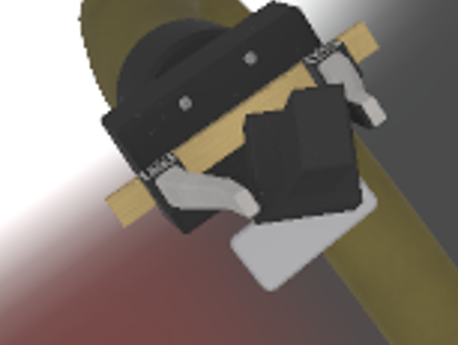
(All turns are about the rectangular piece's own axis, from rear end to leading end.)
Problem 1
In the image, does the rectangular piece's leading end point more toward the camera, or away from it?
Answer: Toward
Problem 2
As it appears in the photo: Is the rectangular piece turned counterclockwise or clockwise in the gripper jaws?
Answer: Clockwise
